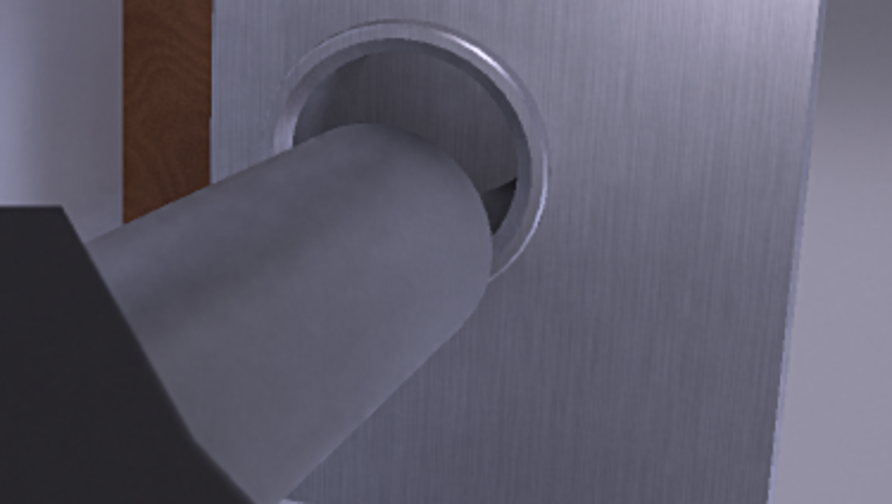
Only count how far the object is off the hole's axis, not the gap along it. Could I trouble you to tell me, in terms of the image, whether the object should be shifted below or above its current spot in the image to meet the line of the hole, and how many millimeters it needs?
Above, 6 mm

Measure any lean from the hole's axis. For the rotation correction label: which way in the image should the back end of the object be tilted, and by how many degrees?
Right, 6.8°

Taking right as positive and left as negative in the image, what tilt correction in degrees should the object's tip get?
-6.8°

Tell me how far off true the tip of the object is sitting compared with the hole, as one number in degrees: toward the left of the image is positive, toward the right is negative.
-6.8°

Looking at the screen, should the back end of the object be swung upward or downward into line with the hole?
downward
